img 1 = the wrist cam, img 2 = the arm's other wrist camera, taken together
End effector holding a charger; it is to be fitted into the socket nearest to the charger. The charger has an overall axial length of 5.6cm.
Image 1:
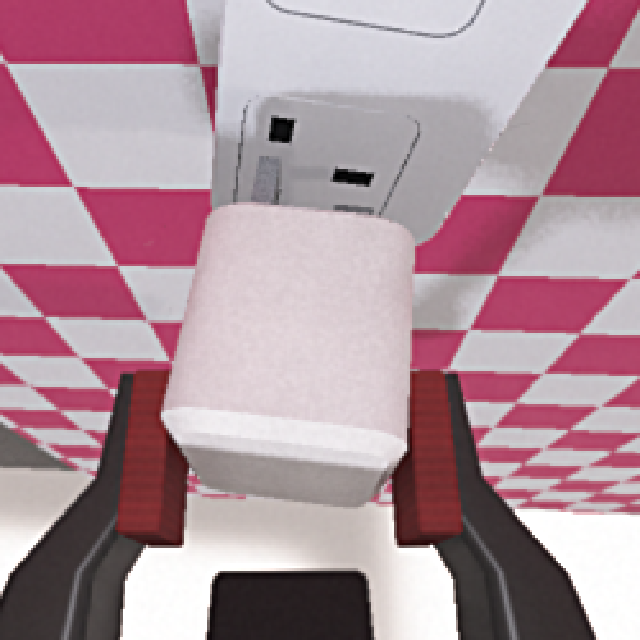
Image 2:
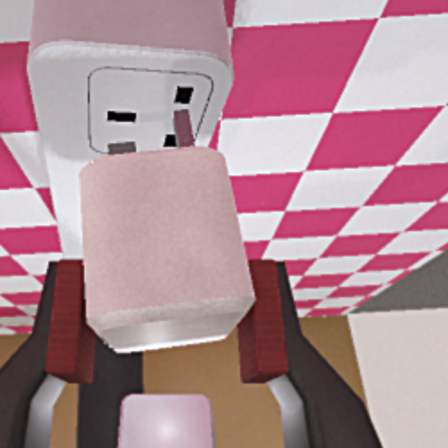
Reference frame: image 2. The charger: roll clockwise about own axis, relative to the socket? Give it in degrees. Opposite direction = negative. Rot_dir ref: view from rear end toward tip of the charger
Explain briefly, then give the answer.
Across its tip, its midline runs from (108, 146) to (185, 138)
Matched to the socket, that would run from (108, 143) to (185, 141)
So it's rolled about 8° counterclockwise
Answer: -8
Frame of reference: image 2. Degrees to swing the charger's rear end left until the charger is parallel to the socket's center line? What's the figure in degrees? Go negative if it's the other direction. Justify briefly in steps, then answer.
Tip at (147, 142)
50 mm back along its center line: (169, 310)
If it were straight, that would be at (153, 311)
The difference has a component of 15.6 px right
At about 4.05 px/mm, that's 15.6 / 4.05 = 3.9 mm
Its rear end leans asin(3.9 / 50) = 4° that way, so its tip points left
Answer: 4
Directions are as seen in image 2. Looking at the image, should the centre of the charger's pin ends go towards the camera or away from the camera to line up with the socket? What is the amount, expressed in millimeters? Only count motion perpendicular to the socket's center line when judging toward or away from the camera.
0.0 mm
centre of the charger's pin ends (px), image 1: (317, 206)
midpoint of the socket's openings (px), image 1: (318, 172)
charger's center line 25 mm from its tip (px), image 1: (303, 312)
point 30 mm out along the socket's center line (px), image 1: (313, 295)
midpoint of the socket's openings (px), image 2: (146, 118)
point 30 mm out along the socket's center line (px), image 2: (149, 206)
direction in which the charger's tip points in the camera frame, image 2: [-0.13, -0.91, 0.40]
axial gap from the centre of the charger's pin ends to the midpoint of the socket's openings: 8.9 mm
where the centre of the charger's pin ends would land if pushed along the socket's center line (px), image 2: (146, 118)
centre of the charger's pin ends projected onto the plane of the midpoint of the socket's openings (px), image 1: (318, 172)
